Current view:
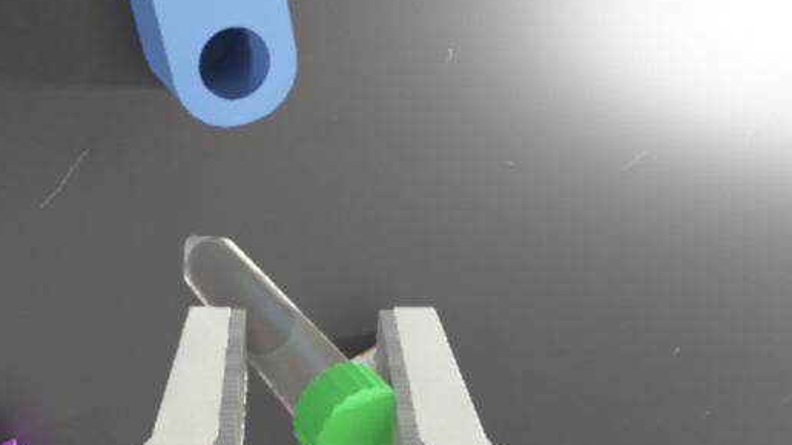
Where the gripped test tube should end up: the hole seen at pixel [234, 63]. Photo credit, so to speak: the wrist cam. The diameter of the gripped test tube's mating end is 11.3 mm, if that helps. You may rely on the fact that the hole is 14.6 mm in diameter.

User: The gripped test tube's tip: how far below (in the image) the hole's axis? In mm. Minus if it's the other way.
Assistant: 35
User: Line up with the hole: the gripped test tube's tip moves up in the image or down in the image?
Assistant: Up
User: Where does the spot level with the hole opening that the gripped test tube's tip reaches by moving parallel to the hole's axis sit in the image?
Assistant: (188,236)
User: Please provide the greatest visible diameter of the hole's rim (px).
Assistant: 75 px
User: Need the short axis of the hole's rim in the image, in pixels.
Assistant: 70 px
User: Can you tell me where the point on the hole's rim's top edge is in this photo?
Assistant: (234,26)
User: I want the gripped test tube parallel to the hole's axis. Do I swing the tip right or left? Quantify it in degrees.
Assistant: Right, 7°
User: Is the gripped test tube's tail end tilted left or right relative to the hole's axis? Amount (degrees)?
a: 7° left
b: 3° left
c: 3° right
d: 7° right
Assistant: d
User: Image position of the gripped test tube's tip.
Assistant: (192,242)
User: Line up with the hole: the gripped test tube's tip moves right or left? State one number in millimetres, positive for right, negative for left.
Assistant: 11
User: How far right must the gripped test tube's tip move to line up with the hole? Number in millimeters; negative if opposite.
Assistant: 11
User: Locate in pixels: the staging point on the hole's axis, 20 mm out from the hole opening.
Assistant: (270,90)
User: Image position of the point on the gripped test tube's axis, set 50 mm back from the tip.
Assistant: (317,384)
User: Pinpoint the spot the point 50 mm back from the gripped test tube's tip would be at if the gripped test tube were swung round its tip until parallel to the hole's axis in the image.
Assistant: (281,392)
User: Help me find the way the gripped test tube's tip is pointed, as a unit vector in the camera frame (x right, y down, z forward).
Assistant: [-0.46, -0.30, 0.83]
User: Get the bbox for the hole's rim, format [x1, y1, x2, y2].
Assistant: [198, 26, 270, 100]
